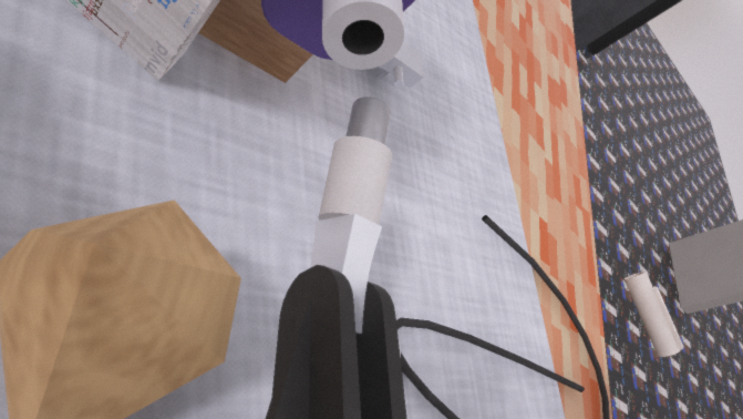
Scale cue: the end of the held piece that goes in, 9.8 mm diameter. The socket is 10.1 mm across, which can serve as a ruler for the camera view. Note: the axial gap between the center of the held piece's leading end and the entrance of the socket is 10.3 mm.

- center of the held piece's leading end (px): (371, 107)
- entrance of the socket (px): (363, 38)
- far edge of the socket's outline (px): (363, 54)
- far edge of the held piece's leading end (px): (372, 117)
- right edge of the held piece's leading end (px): (390, 110)
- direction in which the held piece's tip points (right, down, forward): [0.20, -0.97, 0.17]
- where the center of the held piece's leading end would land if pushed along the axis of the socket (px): (370, 75)
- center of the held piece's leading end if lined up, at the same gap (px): (363, 71)
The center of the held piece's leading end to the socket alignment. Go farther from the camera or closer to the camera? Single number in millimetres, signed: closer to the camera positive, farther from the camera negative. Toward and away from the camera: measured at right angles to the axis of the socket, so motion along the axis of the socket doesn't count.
12
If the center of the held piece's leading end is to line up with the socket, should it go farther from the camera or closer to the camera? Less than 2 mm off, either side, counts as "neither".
closer
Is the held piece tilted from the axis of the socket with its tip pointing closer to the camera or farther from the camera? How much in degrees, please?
closer, 11°
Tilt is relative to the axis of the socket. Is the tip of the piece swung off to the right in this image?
Yes.
